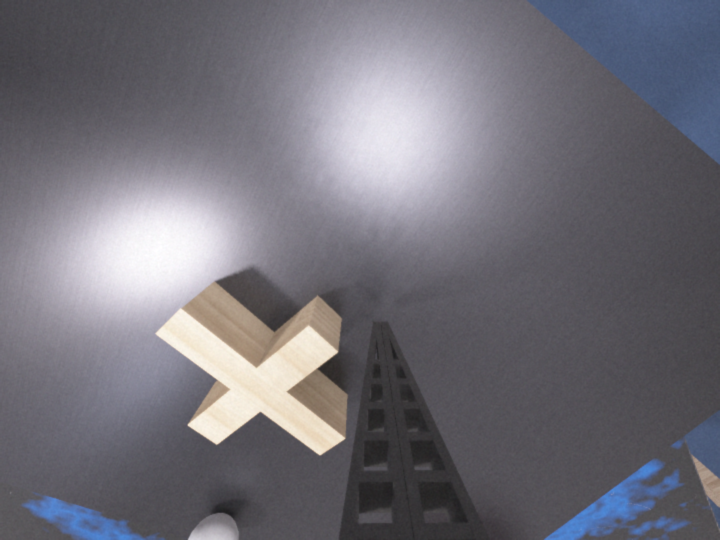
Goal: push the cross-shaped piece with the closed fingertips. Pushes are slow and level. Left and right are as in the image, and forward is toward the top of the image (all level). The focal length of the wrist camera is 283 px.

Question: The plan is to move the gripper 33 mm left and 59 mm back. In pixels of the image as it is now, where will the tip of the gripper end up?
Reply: (316, 420)

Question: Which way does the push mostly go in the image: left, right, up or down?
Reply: down

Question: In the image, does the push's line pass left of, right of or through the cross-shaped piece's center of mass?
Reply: Right of it

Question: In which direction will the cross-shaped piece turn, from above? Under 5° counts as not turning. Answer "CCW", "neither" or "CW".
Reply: CW
